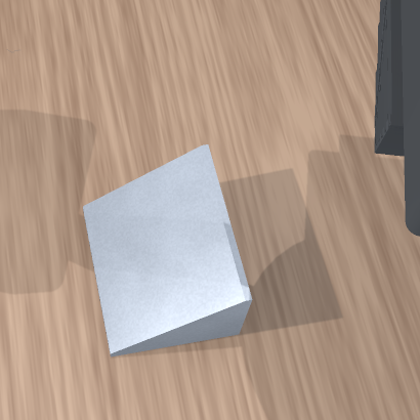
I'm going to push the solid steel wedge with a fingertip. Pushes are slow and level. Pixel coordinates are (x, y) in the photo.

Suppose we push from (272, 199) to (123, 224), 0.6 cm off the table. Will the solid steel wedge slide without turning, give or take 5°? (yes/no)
no
